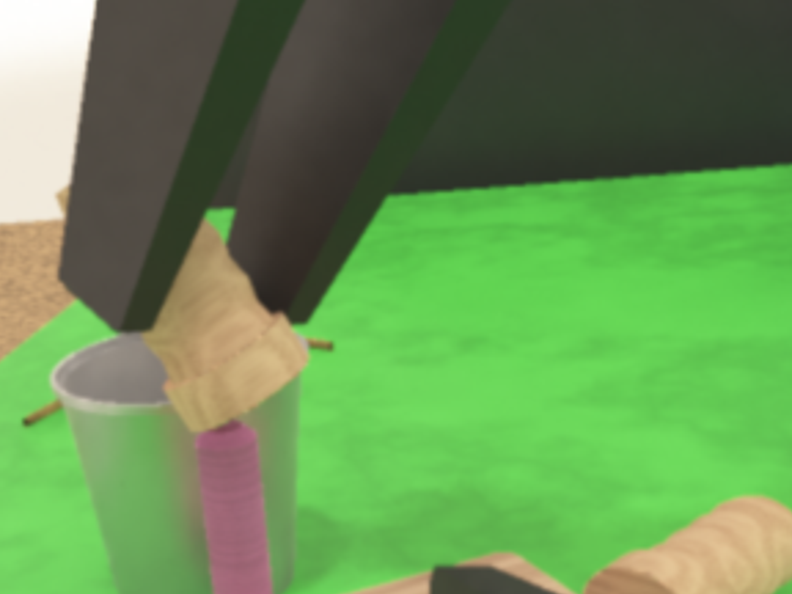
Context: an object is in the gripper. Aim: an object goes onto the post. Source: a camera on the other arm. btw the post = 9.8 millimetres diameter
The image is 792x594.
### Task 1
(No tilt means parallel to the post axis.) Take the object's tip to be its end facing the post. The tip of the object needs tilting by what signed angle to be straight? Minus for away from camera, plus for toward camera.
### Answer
-8°

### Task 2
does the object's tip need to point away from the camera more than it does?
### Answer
yes

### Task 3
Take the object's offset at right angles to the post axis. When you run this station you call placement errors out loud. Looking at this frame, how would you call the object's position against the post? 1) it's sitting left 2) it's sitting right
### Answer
2

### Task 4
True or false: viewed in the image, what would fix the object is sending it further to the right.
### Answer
False

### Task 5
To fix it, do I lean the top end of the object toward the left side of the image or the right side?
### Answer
Right side

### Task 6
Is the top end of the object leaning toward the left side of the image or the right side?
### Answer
Left side
